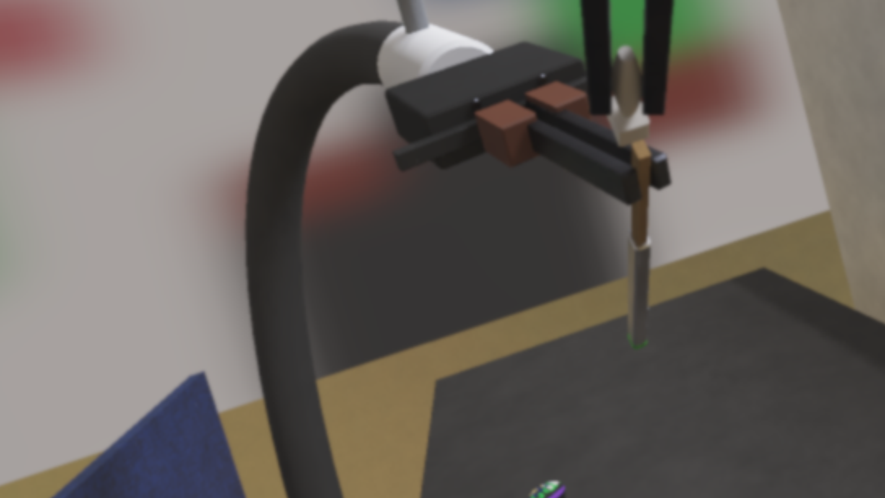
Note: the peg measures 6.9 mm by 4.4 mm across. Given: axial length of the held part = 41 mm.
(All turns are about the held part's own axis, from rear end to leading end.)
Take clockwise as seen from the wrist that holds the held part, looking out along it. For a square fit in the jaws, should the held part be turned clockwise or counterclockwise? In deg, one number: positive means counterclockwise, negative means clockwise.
-20

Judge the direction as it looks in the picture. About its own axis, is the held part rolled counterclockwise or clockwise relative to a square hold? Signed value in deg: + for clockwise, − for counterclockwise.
-20
